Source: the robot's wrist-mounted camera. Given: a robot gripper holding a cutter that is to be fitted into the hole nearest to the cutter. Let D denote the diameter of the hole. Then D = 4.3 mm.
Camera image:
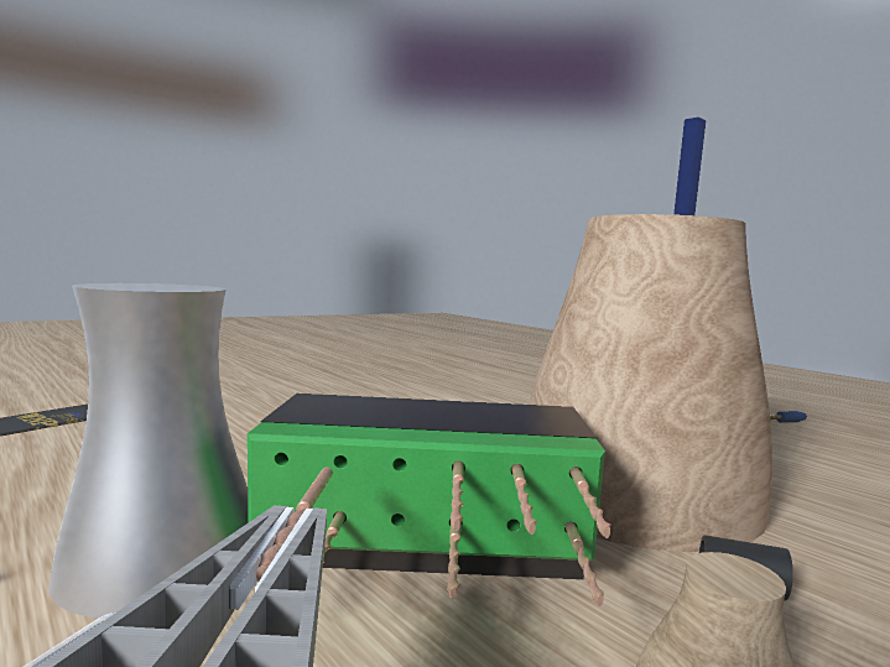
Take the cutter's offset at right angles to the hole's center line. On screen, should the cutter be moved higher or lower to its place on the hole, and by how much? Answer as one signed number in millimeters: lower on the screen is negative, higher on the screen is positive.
-3.7 mm
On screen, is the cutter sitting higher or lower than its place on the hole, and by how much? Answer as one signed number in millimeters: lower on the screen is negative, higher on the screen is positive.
+3.7 mm
